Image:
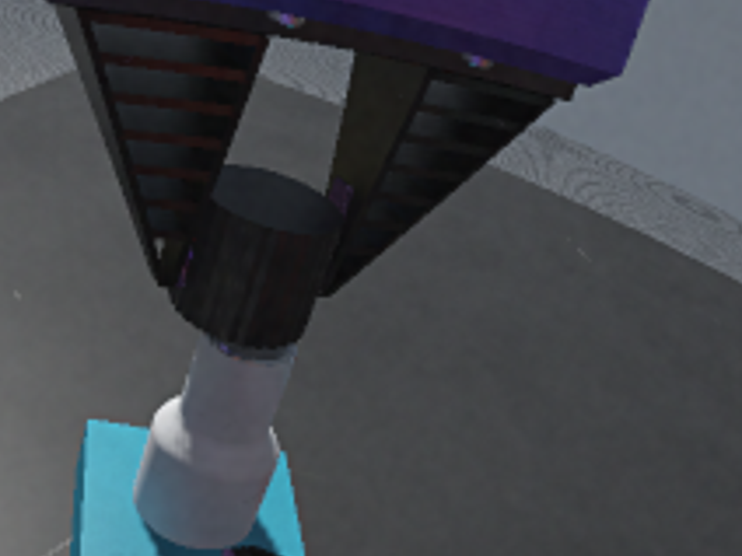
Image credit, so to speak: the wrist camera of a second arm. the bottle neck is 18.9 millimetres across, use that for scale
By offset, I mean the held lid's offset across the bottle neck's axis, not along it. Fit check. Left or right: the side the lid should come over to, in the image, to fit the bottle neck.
Right

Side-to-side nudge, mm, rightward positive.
4.1 mm

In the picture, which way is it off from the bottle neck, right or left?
left

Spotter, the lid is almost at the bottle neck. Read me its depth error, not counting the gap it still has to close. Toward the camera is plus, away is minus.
+2.7 mm

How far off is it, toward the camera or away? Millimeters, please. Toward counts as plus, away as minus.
+2.7 mm

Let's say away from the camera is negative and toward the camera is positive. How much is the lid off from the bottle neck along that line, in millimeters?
+2.7 mm
